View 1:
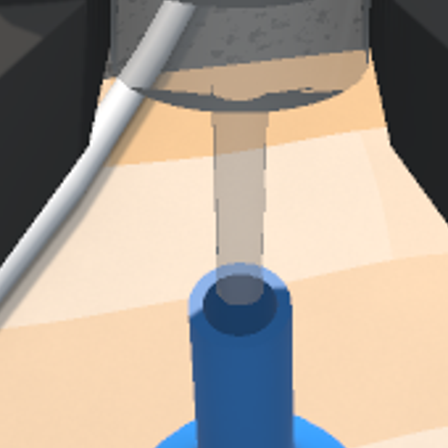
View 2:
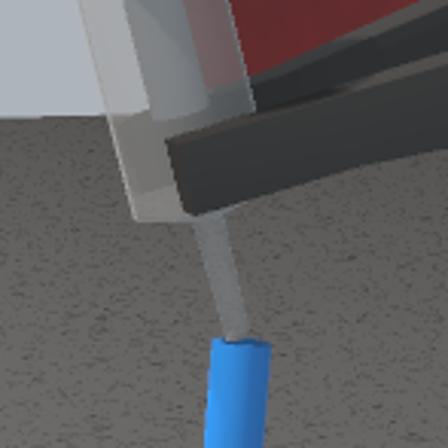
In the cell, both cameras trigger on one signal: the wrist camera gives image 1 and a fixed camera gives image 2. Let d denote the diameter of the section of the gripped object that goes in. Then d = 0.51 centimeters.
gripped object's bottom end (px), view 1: [239, 292]
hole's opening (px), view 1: [239, 304]
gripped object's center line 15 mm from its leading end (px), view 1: [239, 143]
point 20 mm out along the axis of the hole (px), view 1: [233, 147]
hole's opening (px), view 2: [241, 342]
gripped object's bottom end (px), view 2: [238, 337]
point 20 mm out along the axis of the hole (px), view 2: [251, 219]
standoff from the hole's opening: 1 mm
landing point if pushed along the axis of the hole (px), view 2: [237, 342]
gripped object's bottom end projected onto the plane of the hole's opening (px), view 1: [240, 298]
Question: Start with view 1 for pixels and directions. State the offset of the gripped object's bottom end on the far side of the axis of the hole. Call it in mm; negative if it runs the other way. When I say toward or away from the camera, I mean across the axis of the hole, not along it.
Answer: 1
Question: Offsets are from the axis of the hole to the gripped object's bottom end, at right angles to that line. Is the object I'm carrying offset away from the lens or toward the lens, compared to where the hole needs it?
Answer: It's offset away from the lens.
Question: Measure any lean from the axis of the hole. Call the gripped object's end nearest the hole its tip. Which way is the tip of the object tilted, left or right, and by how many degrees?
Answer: Left, 2 degrees
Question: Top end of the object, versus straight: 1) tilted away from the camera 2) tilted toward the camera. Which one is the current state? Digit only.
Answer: 1
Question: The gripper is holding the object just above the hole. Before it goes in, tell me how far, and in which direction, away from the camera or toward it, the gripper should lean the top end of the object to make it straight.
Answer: 19 degrees, toward the camera
